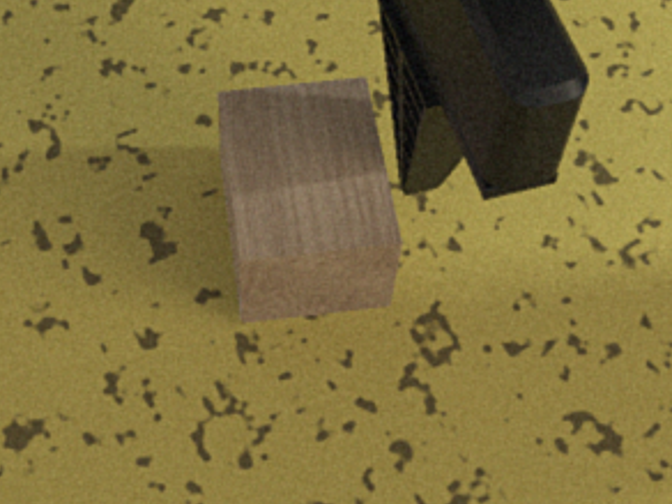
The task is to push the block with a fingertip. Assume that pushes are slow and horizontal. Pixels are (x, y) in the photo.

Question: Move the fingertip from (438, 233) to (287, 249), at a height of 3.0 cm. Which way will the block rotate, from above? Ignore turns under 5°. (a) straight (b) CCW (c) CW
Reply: c
